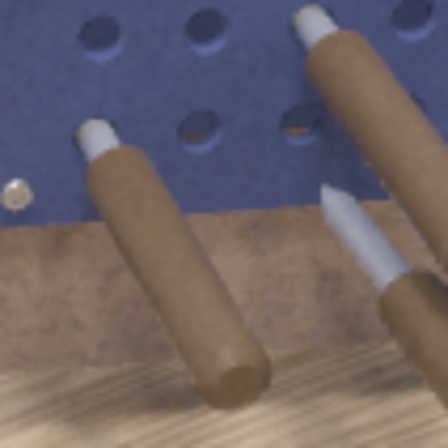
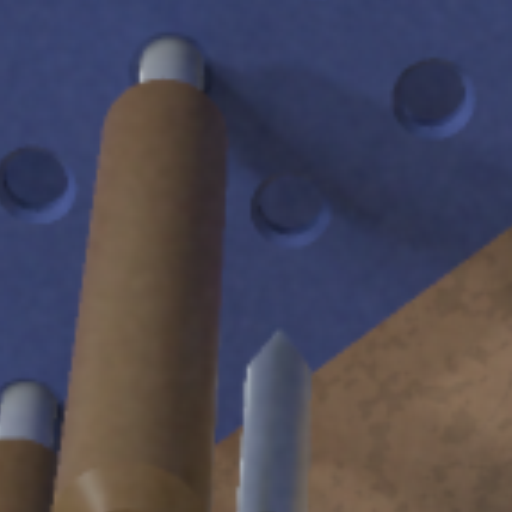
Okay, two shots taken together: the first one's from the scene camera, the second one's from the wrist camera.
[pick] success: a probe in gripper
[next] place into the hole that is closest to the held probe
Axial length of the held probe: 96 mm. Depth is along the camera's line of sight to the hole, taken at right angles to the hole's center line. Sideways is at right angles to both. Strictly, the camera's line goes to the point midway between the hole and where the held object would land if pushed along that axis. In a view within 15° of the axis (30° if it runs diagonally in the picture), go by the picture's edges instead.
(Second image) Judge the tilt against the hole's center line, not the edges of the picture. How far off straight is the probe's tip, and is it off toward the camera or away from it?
2.2°, away from the camera
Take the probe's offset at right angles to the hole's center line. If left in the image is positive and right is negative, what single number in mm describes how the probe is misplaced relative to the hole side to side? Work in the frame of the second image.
+1 mm
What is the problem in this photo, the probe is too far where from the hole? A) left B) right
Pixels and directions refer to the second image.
A
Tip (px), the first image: (322, 187)
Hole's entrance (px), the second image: (290, 209)
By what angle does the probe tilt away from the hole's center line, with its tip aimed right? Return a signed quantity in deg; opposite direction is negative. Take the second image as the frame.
1.0
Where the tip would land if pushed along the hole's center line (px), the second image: (281, 238)
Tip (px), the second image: (280, 334)
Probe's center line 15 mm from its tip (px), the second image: (276, 423)
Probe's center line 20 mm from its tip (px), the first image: (369, 248)
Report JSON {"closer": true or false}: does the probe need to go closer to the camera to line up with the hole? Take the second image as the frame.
{"closer": true}
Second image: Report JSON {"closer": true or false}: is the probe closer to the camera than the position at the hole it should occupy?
{"closer": false}
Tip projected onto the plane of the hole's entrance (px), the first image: (286, 134)
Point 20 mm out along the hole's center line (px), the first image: (346, 186)
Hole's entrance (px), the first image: (303, 123)
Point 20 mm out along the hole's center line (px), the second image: (290, 323)
